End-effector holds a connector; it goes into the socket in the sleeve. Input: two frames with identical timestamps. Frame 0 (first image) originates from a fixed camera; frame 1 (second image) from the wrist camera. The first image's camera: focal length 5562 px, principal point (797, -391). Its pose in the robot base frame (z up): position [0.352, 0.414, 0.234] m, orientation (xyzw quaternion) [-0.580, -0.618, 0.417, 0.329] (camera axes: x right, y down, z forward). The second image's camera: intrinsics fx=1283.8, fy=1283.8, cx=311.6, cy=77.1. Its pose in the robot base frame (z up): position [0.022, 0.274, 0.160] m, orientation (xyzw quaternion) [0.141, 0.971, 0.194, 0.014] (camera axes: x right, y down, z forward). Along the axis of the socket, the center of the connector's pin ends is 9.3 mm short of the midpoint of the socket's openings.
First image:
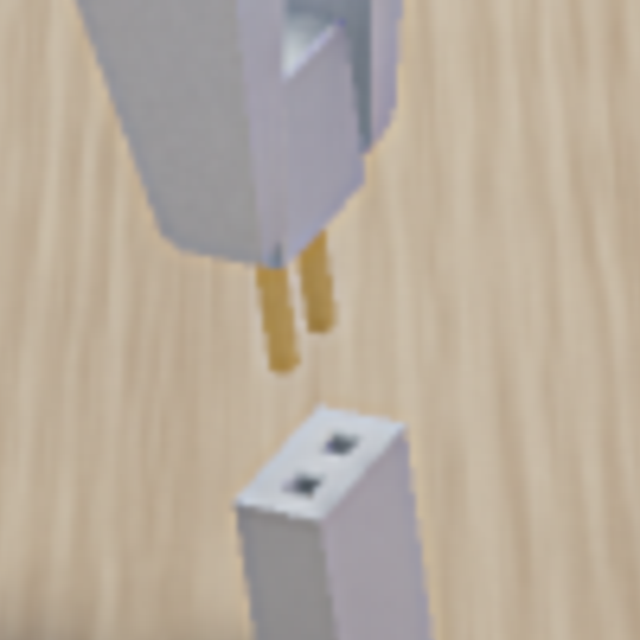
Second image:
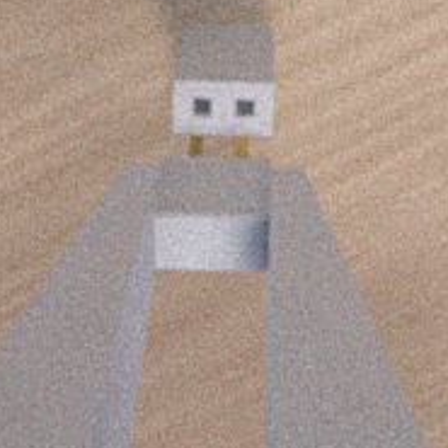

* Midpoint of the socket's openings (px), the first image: (320, 462)
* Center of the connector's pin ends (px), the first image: (303, 347)
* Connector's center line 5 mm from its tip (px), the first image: (294, 284)
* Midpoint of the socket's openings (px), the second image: (223, 108)
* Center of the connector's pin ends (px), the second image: (219, 141)
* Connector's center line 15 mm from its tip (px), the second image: (214, 204)
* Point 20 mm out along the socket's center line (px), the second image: (216, 185)
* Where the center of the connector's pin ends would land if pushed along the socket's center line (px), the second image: (223, 108)
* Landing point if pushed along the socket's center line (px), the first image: (319, 462)

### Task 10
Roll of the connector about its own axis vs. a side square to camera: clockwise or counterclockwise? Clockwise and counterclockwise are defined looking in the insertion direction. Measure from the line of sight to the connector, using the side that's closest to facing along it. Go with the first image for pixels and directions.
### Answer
Clockwise
